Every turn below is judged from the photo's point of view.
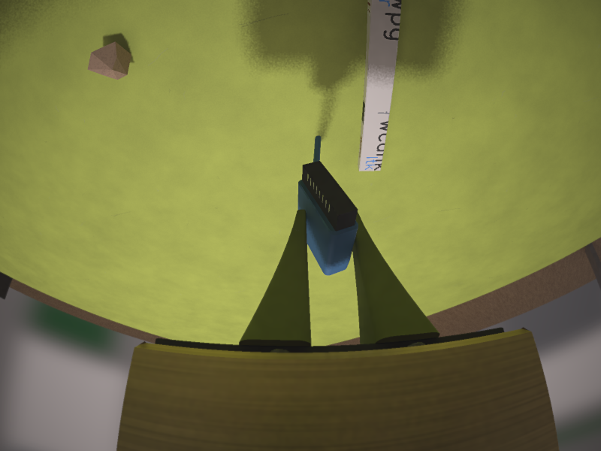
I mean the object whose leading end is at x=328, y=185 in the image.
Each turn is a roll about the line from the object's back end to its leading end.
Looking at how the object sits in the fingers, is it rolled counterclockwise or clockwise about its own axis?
counterclockwise
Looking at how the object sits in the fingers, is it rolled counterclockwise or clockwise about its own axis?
counterclockwise
